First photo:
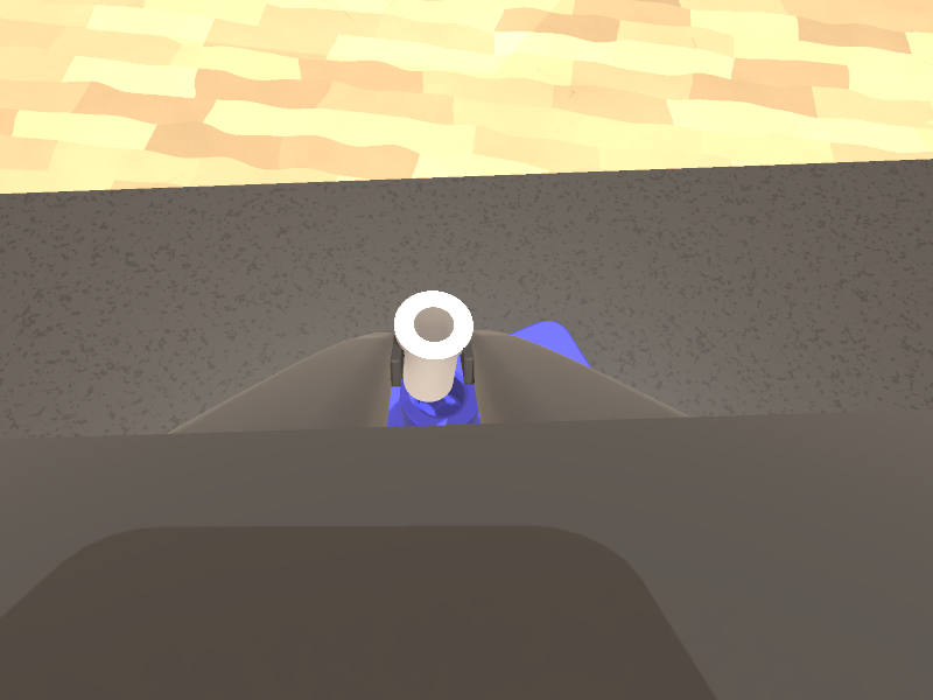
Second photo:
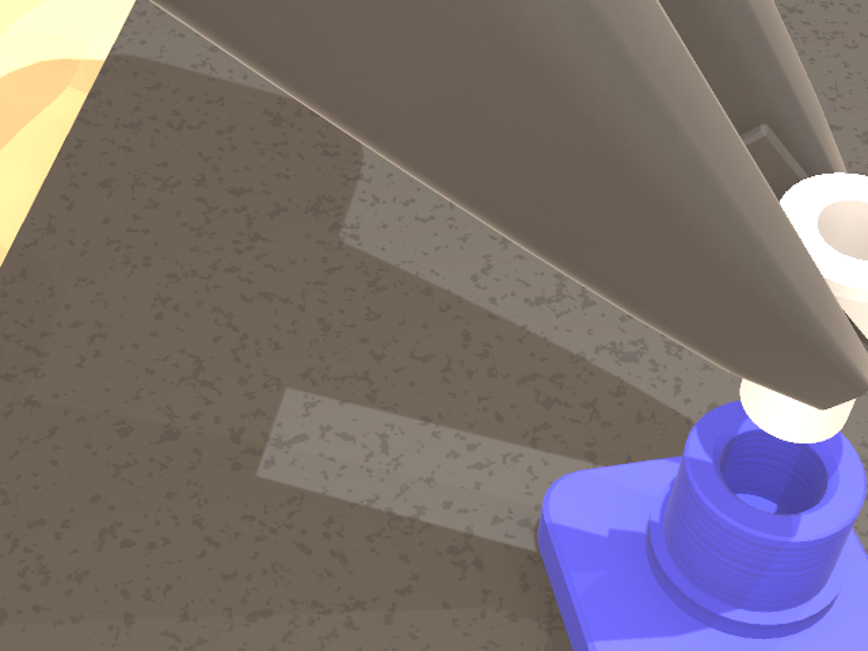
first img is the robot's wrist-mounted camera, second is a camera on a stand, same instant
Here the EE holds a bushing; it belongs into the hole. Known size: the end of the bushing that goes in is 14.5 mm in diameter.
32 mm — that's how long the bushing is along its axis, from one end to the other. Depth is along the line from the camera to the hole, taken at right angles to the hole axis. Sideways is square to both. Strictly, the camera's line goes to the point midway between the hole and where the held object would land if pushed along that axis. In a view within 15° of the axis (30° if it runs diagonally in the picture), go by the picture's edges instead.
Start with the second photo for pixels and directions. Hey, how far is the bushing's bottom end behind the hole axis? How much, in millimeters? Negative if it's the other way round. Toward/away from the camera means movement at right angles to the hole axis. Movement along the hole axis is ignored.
3.6

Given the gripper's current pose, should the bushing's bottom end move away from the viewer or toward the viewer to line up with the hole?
Toward

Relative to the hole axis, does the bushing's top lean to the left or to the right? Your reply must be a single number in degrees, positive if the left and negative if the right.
-1
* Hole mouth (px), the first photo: (440, 392)
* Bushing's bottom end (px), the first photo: (428, 379)
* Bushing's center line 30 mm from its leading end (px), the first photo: (433, 328)
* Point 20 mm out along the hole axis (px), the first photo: (441, 363)
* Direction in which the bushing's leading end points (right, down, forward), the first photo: [-0.09, 0.46, 0.88]
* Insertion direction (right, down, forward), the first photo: [-0.05, 0.46, 0.89]
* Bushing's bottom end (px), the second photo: (793, 400)
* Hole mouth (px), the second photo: (775, 465)
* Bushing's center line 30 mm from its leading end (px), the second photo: (855, 241)
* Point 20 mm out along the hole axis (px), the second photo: (812, 366)
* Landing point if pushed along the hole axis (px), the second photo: (777, 445)
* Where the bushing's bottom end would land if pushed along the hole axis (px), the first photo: (428, 392)

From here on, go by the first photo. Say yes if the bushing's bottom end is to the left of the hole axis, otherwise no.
Yes

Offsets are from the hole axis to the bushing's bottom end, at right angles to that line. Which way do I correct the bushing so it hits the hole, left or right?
right
